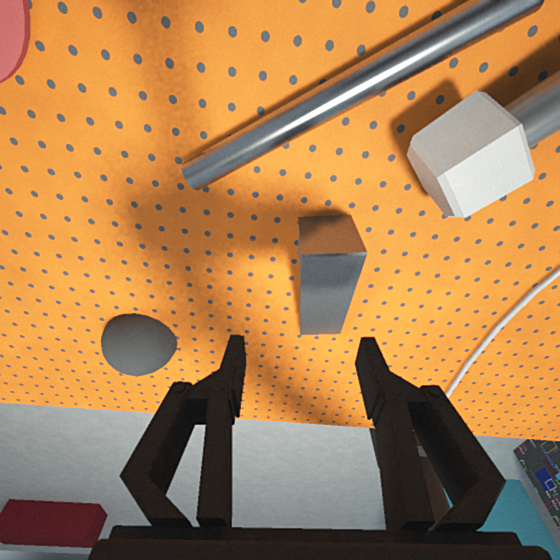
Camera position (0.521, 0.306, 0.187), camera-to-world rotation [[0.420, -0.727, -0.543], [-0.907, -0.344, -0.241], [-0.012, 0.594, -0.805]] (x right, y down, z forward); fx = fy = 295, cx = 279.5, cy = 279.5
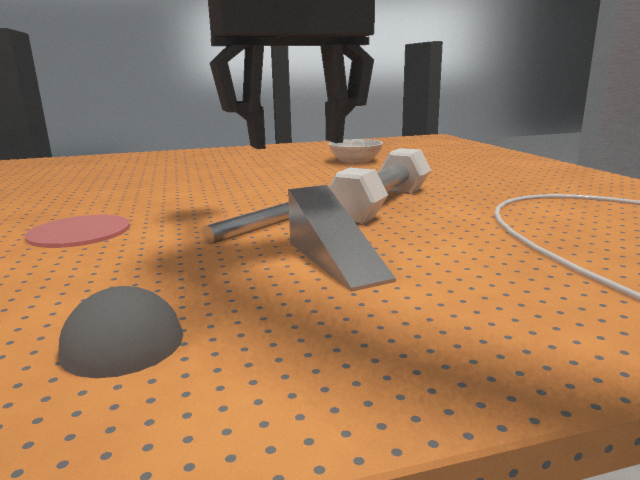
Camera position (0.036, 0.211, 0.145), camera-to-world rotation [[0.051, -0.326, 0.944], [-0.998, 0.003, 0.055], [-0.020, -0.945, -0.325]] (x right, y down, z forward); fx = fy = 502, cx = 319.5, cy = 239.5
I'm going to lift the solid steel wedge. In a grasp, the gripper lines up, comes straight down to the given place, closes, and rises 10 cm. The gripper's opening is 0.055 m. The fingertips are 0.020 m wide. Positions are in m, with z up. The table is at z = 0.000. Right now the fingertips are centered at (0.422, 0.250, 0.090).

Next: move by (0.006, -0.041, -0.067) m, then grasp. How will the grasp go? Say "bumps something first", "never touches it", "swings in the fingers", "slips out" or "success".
bumps something first
